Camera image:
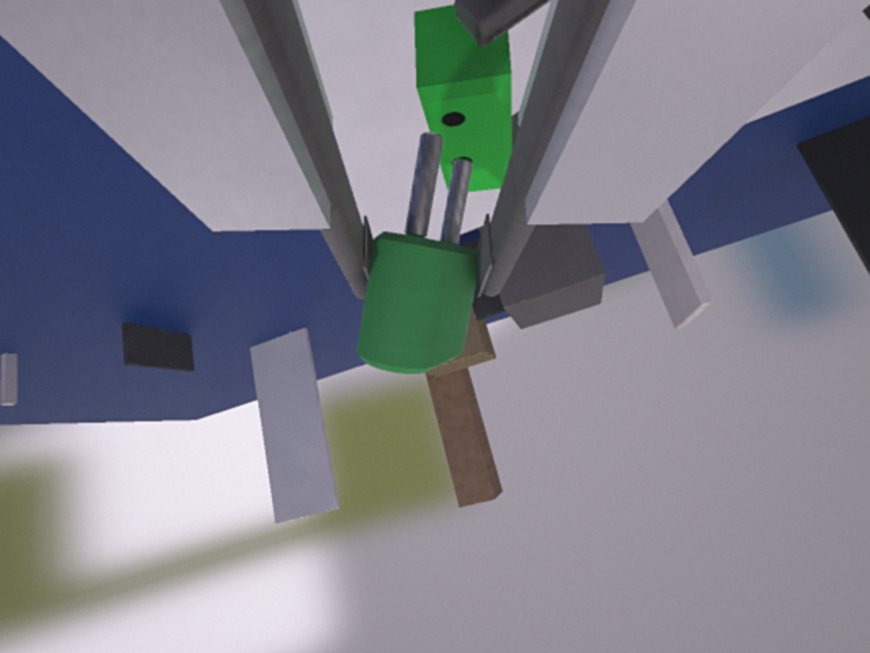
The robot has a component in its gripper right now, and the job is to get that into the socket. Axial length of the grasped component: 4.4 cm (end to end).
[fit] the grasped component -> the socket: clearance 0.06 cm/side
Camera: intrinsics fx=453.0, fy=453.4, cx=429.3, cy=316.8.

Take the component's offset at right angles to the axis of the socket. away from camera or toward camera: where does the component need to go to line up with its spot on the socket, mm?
away from camera, 17 mm

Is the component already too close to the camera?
Yes

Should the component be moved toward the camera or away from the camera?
away from the camera

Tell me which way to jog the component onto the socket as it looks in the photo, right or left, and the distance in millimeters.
Right, 2 millimeters

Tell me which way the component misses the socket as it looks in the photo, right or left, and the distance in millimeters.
Left, 2 millimeters

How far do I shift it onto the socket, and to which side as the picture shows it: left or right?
2 mm to the right

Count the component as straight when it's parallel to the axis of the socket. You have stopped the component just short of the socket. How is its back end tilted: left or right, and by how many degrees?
Left, 13°

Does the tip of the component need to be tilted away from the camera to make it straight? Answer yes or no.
yes

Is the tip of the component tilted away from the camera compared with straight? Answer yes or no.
no
